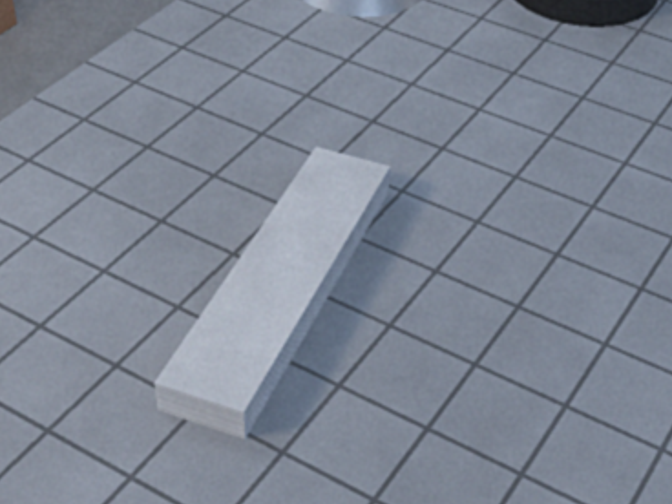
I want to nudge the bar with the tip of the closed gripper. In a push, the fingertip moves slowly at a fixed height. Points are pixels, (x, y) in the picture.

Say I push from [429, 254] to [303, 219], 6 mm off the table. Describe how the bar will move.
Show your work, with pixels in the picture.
In the picture, it goes mostly left.
The center of mass is at [284, 277].
The push's line passes above the center of mass.
Pushing left, above the center of mass, turns it counterclockwise.
Answer: It slides, and turns counterclockwise by about 25° (seen from above).
